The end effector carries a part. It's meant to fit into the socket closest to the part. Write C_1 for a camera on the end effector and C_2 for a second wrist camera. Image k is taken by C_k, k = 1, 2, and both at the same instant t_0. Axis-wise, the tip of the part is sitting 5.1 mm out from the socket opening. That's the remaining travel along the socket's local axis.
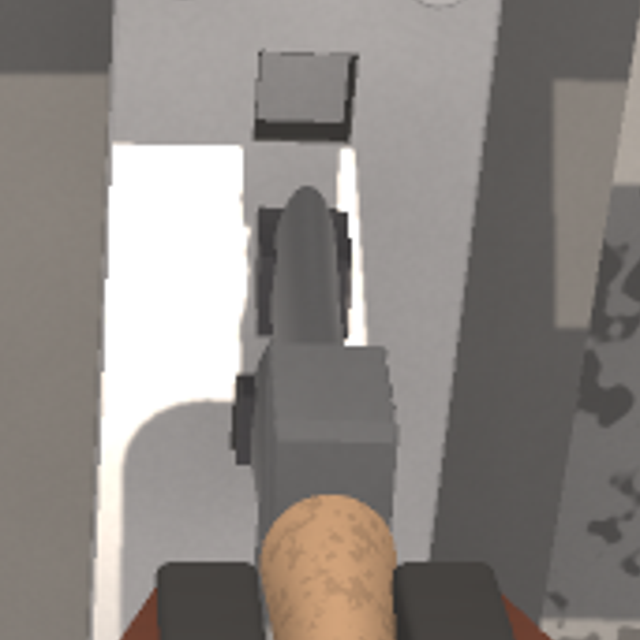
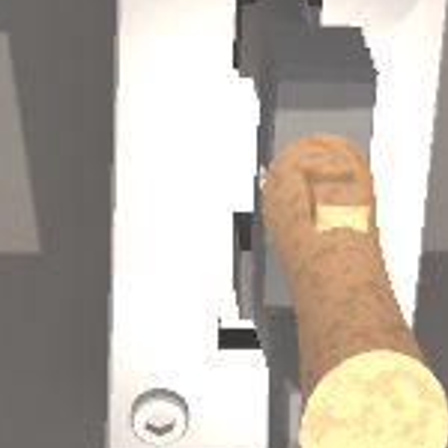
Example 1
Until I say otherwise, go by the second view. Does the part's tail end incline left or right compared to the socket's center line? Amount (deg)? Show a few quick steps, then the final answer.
Tip at (269, 242)
20 mm back along its center line: (296, 350)
If it were straight, that would be at (288, 354)
The difference has a component of 9.2 px right
At about 11.85 px/mm, that's 9.2 / 11.85 = 0.8 mm
Its tail end leans asin(0.8 / 20) = 2° that way, so its tip points left
=> right, 2°
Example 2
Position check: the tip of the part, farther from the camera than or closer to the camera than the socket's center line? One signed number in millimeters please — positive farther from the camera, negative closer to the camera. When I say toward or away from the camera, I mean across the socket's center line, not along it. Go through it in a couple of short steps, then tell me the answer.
The second view: tip at (269, 242), socket at (258, 315)
The first view: tip at (299, 245), socket at (305, 98)
Let g be the gap along the axis, d the offset away from the second view's camera, and s the offset to the right in the second view
s ≈ 2.1 mm
In the second view it looks -6.7 mm out along the axis: 0.52 g + 0.86 d - 0.01 s = -6.7
In the first view it looks 11.9 mm out along the axis: 0.41 g - 0.91 d - 0.07 s = 11.9
Solving: g = 5.2 mm, d = -10.9 mm
=> -10.9
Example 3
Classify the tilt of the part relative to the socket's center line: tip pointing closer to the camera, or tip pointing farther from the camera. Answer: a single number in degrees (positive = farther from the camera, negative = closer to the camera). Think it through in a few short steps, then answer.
If it were straight, the part would be seen about 29° from end-on
It's seen about 28° from end-on
Its tail end leans 29 - 28 = 1° closer to the camera, so its tip points farther from the camera
=> 1
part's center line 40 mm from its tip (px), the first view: (327, 555)
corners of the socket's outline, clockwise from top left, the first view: (261, 53), (356, 56), (347, 142), (255, 138)
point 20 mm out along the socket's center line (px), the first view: (328, 207)
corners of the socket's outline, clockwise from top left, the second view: (222, 281), (299, 282), (294, 348), (219, 347)
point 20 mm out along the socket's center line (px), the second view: (275, 429)
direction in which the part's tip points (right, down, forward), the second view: [-0.06, -0.36, 0.93]
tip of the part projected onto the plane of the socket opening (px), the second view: (264, 218)
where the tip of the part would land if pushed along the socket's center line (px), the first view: (295, 217)
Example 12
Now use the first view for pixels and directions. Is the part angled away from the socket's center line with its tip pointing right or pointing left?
right
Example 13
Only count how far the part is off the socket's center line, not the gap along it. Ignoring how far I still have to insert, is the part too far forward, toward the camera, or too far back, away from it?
It's too far back.
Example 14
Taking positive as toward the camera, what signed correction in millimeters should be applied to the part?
+10.8 mm
